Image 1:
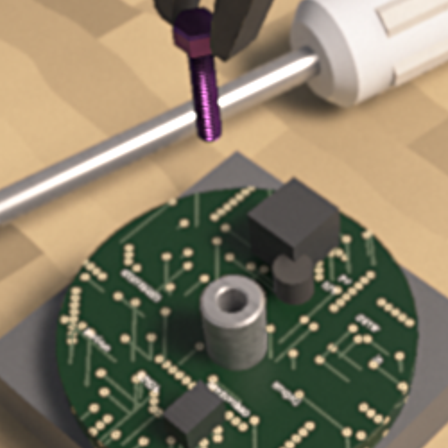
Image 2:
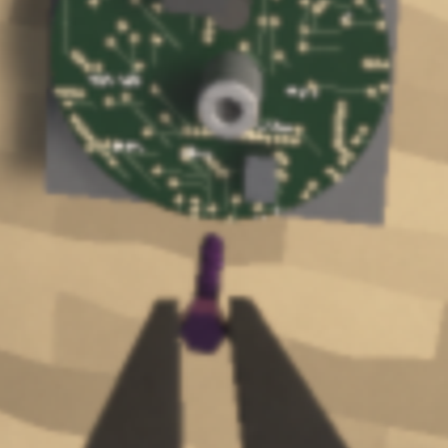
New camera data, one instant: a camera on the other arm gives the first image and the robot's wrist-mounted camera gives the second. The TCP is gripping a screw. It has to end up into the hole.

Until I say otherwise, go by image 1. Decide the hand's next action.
It's lined up and straight, so slide it straight in.
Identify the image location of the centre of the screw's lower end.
(209, 133)
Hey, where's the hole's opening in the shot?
(232, 299)
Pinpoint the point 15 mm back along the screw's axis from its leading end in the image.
(198, 32)
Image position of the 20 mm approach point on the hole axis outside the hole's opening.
(221, 202)
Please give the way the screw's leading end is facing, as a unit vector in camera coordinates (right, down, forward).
[0.00, 0.56, 0.83]
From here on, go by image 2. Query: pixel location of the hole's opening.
(227, 111)
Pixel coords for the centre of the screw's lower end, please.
(212, 244)
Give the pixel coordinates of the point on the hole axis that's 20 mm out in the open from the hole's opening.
(219, 184)
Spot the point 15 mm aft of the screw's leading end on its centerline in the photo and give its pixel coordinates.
(203, 326)
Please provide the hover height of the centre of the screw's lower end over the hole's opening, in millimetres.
32 mm
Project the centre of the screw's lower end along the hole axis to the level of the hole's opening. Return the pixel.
(227, 114)
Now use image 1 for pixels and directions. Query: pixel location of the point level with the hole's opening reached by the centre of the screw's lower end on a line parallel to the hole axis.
(229, 301)
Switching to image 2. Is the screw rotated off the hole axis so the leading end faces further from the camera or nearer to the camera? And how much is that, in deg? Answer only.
0°
